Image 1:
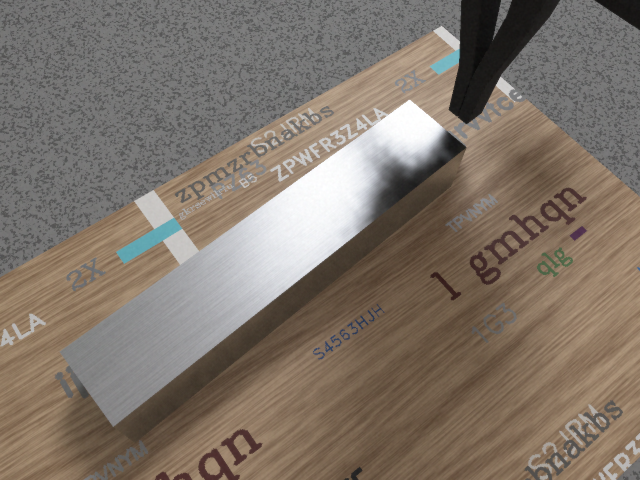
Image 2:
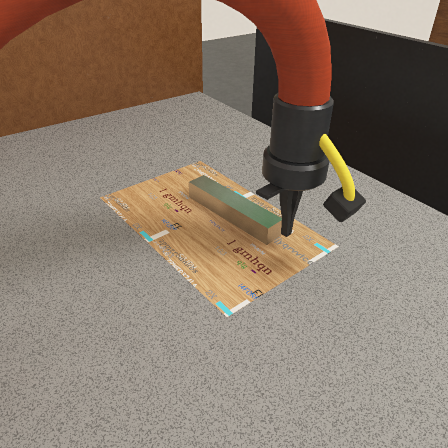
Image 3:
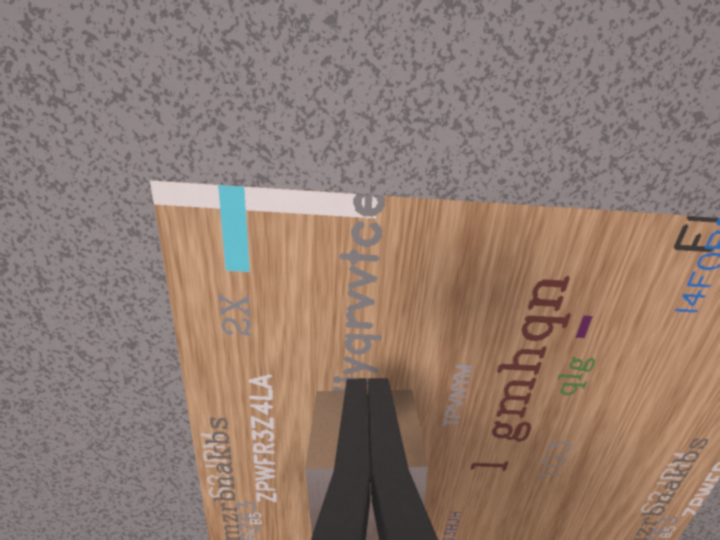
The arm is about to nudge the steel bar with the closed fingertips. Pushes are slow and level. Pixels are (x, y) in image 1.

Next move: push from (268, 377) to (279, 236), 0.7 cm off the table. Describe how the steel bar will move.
It slides, and turns clockwise by about 10° (seen from above).
